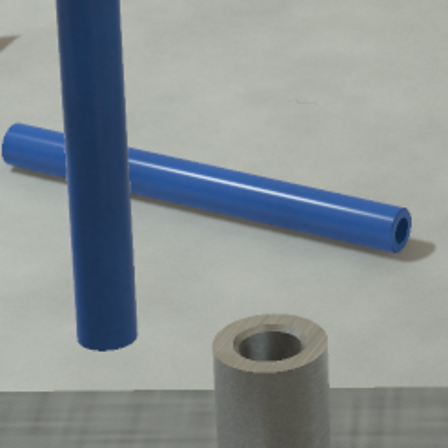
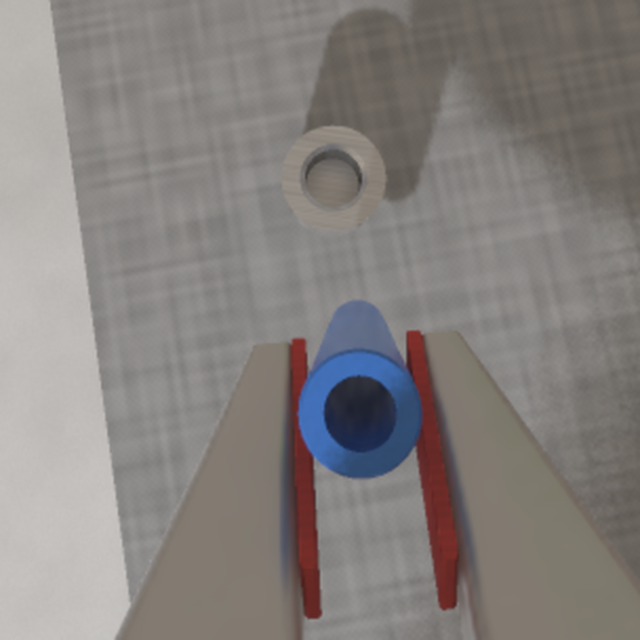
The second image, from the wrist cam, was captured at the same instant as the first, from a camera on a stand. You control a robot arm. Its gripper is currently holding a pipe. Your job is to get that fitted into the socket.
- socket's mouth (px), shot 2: (333, 177)
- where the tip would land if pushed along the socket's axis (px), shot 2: (357, 328)
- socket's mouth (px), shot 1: (270, 342)
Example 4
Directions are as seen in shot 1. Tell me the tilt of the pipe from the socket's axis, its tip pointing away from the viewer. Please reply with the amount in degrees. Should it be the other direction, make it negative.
-2.1
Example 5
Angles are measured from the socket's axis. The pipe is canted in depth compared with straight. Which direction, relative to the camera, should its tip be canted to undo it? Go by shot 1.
Away from the camera
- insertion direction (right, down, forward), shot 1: [-0.02, 0.92, 0.38]
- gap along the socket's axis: 1 mm
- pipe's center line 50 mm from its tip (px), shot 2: (358, 346)
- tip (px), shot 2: (357, 329)
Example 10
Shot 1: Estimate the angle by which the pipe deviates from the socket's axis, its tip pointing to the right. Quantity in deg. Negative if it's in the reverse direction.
-0.5
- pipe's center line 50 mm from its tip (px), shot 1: (95, 132)
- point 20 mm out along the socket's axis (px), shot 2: (335, 170)
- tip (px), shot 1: (107, 336)
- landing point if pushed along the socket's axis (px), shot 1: (107, 341)
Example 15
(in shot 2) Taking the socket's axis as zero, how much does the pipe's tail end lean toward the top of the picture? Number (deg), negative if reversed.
-0.2
